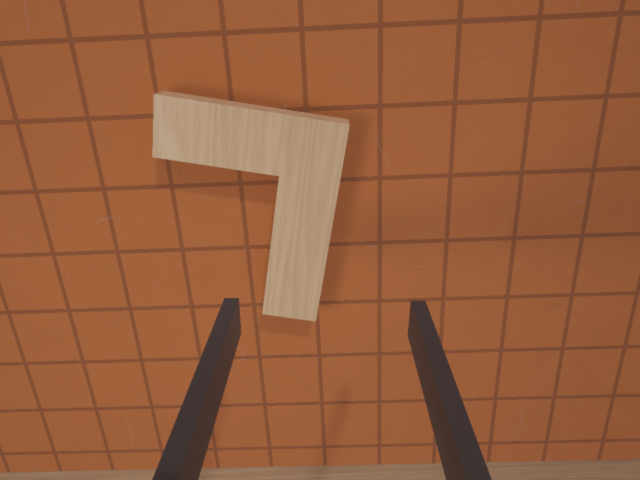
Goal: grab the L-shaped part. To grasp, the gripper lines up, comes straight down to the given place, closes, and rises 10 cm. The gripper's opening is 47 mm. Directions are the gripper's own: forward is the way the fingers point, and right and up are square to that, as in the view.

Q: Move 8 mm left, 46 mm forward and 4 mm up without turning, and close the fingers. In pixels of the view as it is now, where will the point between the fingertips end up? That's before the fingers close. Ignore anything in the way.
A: (303, 238)

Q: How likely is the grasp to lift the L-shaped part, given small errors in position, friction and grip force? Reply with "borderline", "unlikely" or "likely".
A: likely

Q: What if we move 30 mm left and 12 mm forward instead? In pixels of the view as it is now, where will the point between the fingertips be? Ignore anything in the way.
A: (227, 292)

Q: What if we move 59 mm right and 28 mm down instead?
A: (519, 399)
